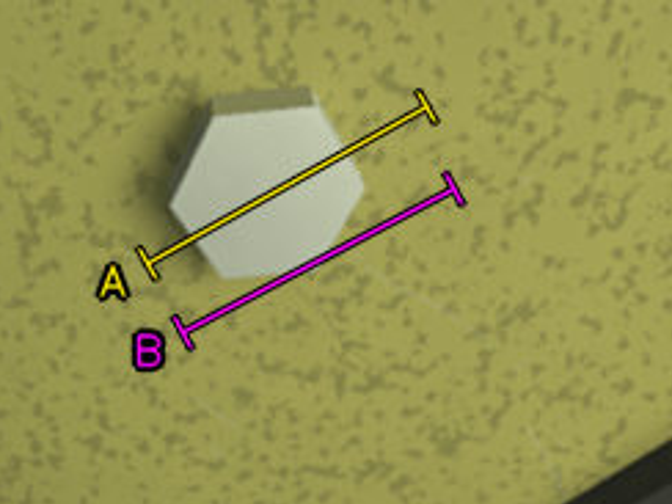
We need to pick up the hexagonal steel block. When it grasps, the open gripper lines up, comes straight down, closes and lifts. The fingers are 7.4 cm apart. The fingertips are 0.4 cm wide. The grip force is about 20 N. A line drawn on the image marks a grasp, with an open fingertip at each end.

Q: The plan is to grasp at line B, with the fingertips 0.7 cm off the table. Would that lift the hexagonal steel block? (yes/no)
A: no
